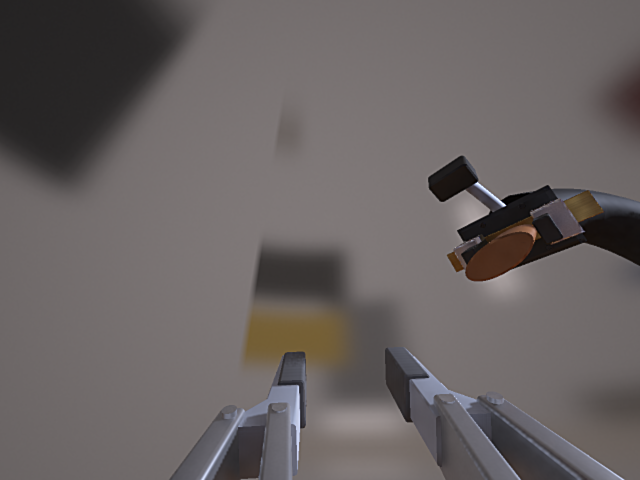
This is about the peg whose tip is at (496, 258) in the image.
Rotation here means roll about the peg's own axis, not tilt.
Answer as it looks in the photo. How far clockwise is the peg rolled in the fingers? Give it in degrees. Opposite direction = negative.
-12
